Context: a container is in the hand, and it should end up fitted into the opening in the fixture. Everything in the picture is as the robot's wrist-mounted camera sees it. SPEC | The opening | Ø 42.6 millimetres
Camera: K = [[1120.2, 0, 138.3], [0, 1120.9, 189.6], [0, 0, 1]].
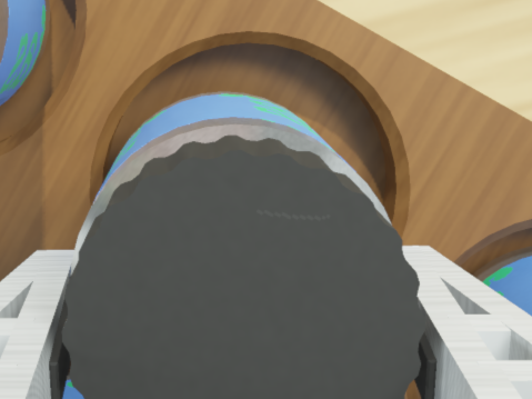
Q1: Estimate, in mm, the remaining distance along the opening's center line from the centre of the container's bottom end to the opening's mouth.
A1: Hard to tell from nearly end-on: probably 0 to 9 mm. A side view would help.

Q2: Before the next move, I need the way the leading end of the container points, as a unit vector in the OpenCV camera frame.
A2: [0.05, -0.16, 0.99]

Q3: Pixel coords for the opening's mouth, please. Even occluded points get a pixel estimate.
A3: (248, 192)

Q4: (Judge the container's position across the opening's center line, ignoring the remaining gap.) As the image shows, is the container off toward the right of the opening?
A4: No

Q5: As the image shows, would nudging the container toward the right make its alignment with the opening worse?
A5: No

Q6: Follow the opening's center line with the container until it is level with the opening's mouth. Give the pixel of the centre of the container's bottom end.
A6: (222, 205)

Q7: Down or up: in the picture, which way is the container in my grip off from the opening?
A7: down

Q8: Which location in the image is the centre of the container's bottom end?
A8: (223, 208)

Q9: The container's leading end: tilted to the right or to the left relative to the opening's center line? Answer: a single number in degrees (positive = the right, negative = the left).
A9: 0

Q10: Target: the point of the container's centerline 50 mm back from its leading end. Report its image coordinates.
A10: (236, 296)
